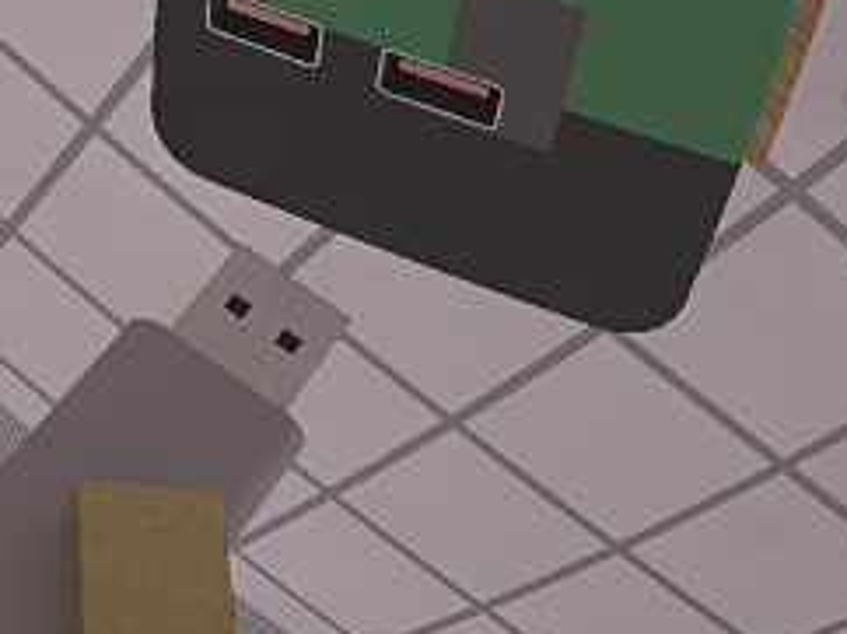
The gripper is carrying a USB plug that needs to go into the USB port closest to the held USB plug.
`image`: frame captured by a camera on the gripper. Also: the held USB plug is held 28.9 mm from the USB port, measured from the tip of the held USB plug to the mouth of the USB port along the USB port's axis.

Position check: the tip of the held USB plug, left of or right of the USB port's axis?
left
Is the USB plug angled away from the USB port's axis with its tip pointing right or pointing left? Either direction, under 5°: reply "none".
none
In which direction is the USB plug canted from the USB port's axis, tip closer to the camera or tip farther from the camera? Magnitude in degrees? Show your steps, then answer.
Tip at (289,290)
30 mm back along its center line: (87,542)
If it were straight, that would be at (111,539)
The difference has a component of 18.8 px farther from the camera
At about 5.62 px/mm, that's 18.8 / 5.62 = 3.3 mm
Its back end leans asin(3.3 / 30) = 6° that way, so its tip points closer to the camera
Answer: 6° closer
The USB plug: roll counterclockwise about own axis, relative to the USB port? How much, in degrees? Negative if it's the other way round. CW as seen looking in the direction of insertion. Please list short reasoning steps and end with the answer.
Across its tip, its midline runs from (234,252) to (345,329)
Matched to the USB port, that would run from (231,262) to (349,319)
So it's rolled about 16° clockwise
Answer: -16
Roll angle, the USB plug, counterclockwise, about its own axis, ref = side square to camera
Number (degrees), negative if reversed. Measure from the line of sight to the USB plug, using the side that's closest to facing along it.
2
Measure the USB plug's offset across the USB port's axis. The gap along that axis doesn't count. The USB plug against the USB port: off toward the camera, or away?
away
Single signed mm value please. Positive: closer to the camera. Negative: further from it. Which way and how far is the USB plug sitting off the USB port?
-4.2
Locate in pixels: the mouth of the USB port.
(439,89)
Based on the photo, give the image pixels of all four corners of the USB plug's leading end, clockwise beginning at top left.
(241,240), (353,318), (336,339), (228,263)
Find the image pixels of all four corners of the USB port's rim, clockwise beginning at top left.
(385,49), (502,89), (493,128), (378,88)
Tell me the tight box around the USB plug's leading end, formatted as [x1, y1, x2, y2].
[228, 240, 353, 339]
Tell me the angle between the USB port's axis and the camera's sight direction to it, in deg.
41
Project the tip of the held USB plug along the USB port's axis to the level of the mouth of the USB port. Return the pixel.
(410,107)
